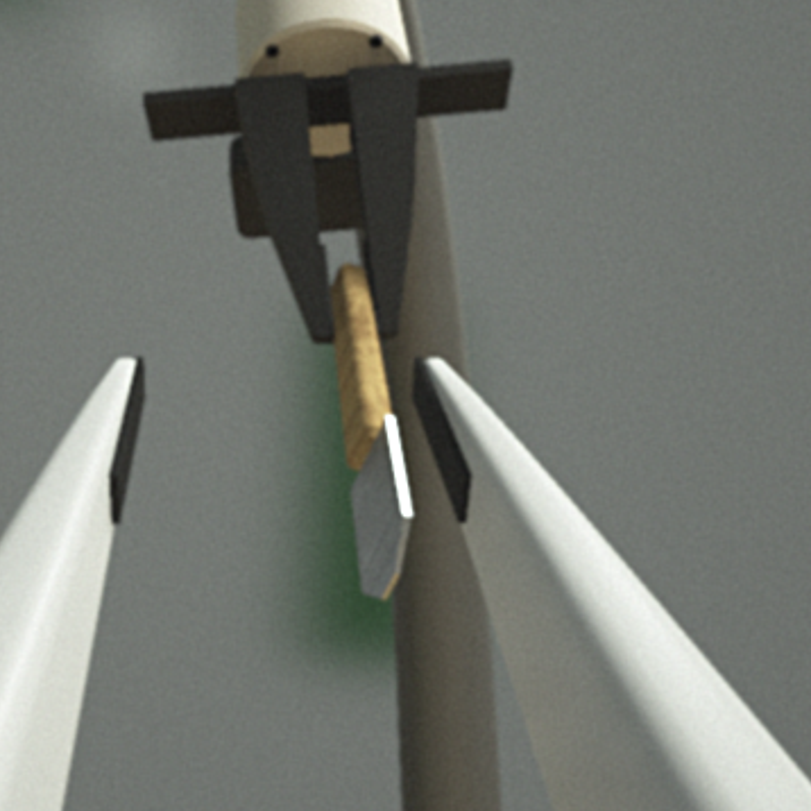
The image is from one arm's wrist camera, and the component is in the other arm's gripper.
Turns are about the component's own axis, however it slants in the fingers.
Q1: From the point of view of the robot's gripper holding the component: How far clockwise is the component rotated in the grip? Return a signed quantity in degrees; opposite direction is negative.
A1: -22.0
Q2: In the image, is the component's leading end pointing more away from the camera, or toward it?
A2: toward
